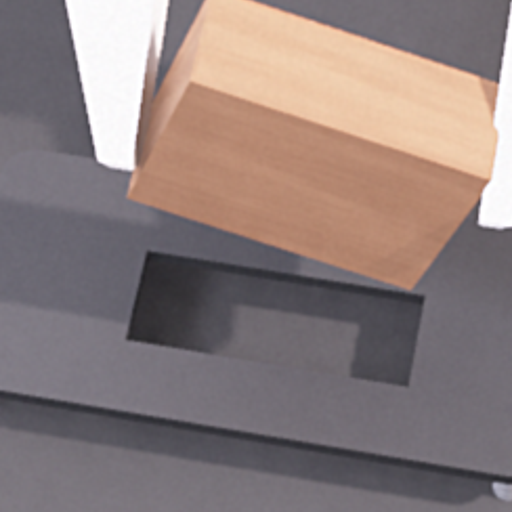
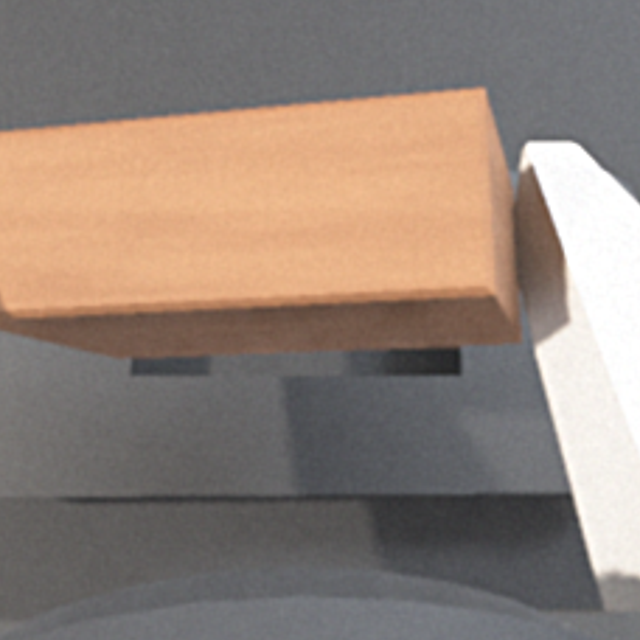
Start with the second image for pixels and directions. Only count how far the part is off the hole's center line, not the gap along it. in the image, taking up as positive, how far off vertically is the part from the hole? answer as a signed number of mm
-1.2 mm
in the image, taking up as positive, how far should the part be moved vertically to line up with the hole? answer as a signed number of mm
+1.2 mm
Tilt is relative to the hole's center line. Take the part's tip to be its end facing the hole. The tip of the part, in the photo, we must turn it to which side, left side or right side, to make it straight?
left
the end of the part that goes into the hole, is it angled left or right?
right
